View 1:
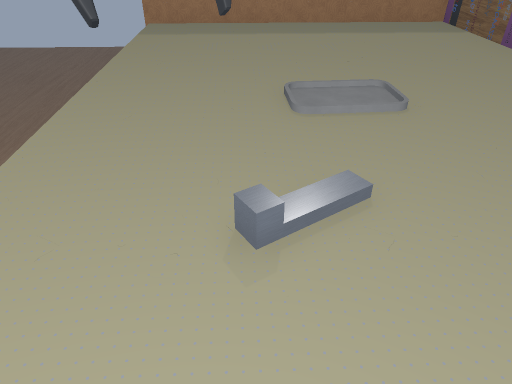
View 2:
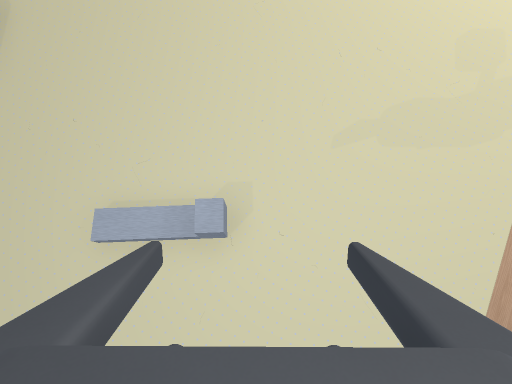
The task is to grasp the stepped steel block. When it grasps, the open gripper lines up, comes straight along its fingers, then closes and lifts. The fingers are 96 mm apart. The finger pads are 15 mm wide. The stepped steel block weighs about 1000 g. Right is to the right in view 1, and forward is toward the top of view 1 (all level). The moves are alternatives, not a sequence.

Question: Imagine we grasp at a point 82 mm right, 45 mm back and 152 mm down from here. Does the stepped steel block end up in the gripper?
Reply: No

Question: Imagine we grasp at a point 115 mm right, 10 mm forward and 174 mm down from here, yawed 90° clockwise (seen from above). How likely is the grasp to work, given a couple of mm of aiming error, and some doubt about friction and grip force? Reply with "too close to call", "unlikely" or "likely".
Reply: too close to call

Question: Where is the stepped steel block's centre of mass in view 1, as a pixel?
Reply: [297, 205]

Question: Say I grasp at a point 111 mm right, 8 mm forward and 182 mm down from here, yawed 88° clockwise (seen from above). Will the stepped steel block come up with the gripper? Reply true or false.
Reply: true

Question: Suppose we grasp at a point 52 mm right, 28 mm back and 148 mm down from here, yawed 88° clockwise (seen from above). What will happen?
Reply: It slips out of the fingers as they lift.

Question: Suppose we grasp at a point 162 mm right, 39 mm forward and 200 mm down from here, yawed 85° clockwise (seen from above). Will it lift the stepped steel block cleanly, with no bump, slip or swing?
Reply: No

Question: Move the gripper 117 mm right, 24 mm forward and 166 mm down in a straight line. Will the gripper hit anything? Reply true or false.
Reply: true

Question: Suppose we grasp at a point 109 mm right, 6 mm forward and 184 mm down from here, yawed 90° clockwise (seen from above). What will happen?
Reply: It's held firmly, and lifts cleanly.

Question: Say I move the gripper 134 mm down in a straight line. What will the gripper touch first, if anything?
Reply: Nothing

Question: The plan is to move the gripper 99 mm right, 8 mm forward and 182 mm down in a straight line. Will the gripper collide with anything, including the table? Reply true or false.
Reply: true
